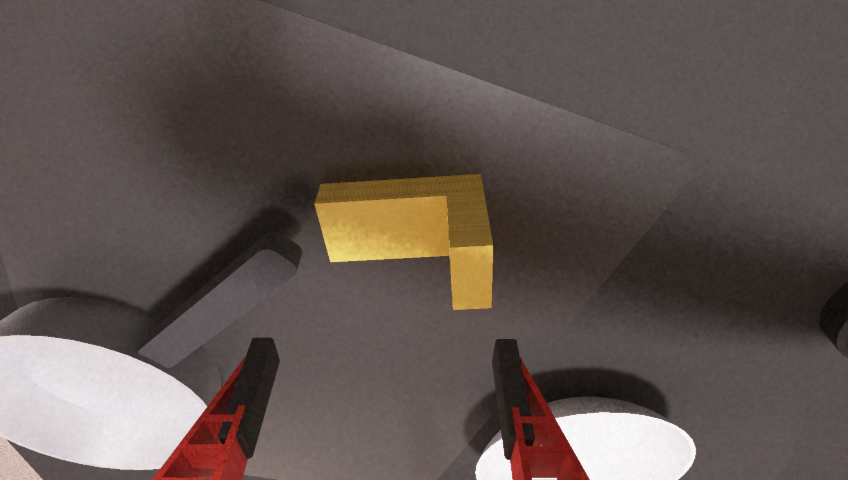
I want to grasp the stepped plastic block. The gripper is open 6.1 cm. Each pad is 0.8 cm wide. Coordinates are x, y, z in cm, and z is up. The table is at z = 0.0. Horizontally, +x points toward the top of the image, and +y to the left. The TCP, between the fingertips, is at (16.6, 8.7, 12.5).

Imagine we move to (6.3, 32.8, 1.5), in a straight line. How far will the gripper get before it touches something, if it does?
About 26.9 cm

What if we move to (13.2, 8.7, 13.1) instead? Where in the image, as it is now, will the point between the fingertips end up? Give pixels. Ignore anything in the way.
(389, 431)
